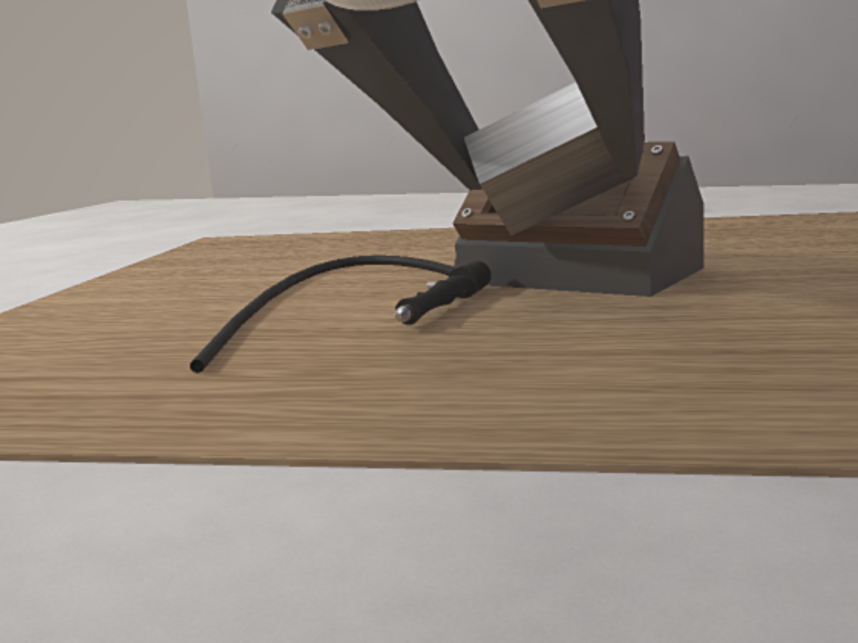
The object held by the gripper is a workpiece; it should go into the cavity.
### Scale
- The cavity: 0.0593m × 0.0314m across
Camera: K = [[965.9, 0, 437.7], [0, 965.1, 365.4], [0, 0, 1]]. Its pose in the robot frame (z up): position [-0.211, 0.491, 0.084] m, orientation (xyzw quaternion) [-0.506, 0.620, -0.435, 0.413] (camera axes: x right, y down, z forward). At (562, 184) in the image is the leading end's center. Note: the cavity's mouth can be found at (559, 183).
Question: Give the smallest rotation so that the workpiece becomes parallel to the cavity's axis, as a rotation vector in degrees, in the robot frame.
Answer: [3, 8, -3]
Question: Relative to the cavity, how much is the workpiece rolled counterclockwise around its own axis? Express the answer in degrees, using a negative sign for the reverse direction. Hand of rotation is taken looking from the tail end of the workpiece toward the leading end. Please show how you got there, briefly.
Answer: Across its leading end, its midline runs from (502, 212) to (623, 155)
Matched to the cavity, that would run from (504, 181) to (624, 188)
So it's rolled about 36° counterclockwise
So: 36
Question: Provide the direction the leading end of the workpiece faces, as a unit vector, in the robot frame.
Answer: [0.59, -0.44, -0.68]
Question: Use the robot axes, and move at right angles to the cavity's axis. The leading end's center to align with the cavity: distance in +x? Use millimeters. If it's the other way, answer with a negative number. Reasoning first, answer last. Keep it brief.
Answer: Move right ≈ -0.7 mm, along [-0.20, -0.90, 0.38]
Move away from the camera ≈ 5.4 mm, along [0.87, 0.02, 0.50]
x: -0.7 × -0.2 + 5.4 × 0.87 = 4.8 mm
So: 4.8
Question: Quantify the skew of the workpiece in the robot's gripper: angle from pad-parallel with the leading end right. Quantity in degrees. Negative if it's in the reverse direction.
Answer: -2
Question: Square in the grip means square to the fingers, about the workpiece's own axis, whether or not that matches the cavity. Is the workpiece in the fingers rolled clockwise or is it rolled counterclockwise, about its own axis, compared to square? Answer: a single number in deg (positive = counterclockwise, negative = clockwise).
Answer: 28
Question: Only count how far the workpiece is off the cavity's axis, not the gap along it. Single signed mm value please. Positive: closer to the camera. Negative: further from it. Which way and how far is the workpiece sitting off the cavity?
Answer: 5.4
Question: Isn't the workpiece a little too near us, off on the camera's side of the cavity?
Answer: Yes
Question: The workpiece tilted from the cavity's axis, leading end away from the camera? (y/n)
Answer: yes
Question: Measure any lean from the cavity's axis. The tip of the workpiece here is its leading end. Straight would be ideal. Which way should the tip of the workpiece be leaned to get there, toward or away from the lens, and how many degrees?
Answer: Toward the lens, 9°
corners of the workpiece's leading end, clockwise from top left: (495, 190), (613, 133), (634, 178), (511, 235)
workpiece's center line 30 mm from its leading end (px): (539, 138)
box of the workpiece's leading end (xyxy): [495, 133, 634, 235]
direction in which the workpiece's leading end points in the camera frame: [0.40, 0.45, 0.80]
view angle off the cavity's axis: 51 deg
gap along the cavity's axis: 3.1 mm
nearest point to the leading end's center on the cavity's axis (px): (557, 177)
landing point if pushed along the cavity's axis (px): (564, 189)
